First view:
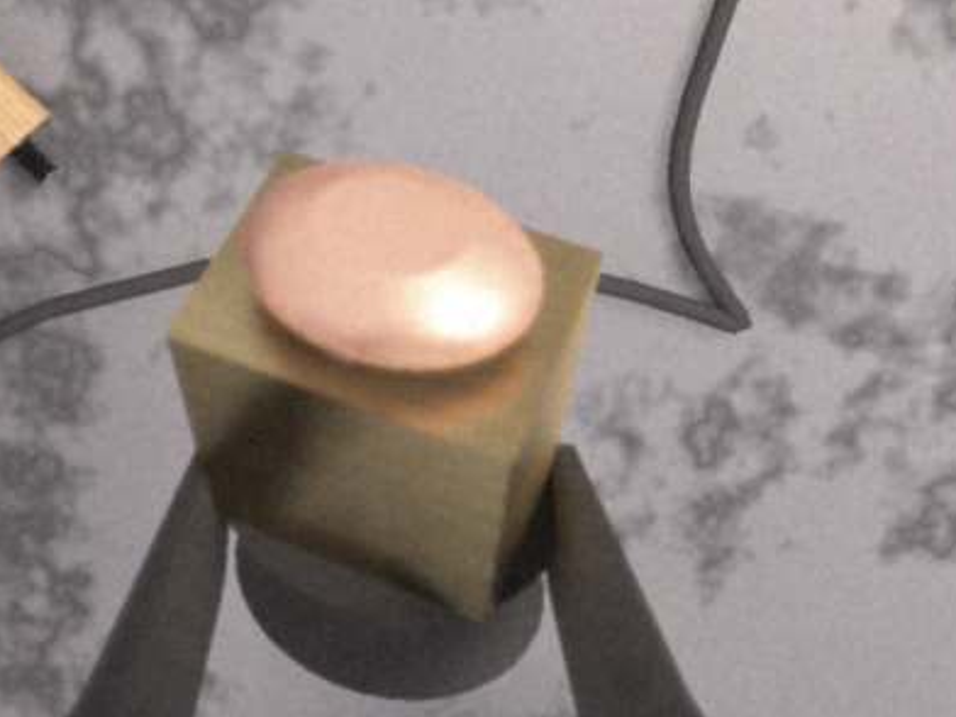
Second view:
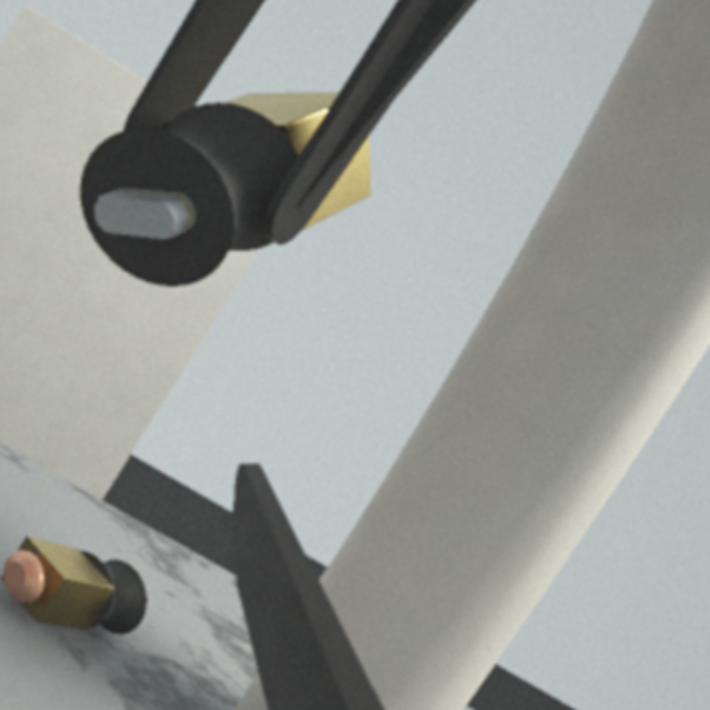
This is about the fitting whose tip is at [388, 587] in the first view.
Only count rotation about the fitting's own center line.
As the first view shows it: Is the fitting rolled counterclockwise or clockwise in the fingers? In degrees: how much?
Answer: 23° clockwise

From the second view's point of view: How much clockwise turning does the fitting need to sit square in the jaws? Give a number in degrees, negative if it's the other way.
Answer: 23

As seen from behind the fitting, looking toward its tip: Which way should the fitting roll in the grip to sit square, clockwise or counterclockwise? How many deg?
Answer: 23° counterclockwise

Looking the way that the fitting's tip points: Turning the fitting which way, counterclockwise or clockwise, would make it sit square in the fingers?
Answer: counterclockwise
